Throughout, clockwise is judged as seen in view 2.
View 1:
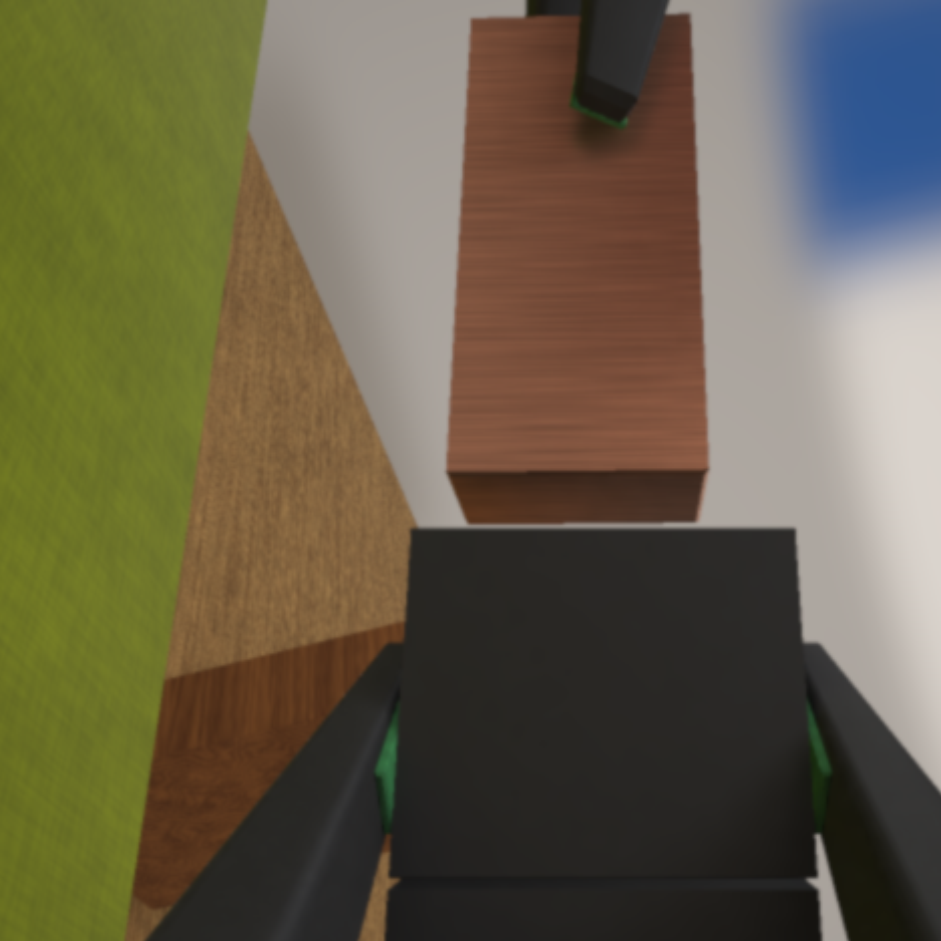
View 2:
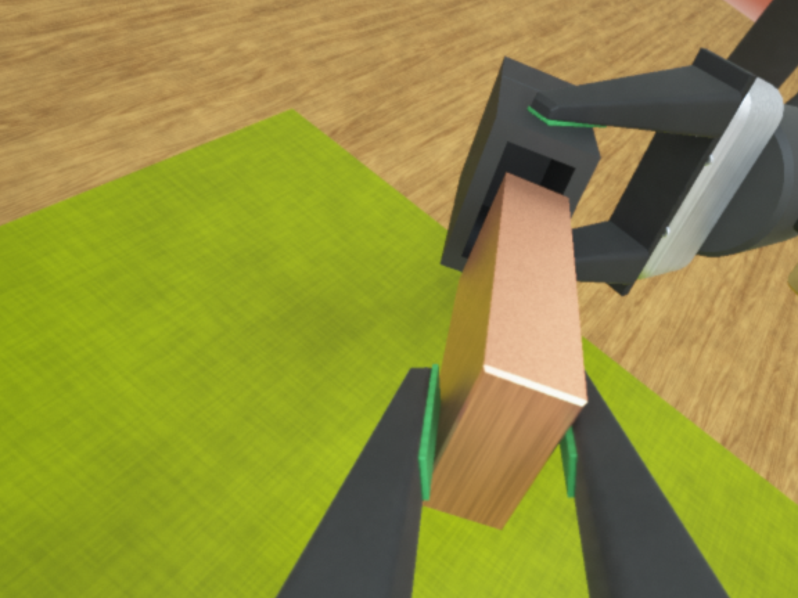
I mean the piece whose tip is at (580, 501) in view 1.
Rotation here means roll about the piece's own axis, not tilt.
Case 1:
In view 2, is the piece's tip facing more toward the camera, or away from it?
Away
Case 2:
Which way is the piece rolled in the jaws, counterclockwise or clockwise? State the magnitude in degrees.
23° clockwise
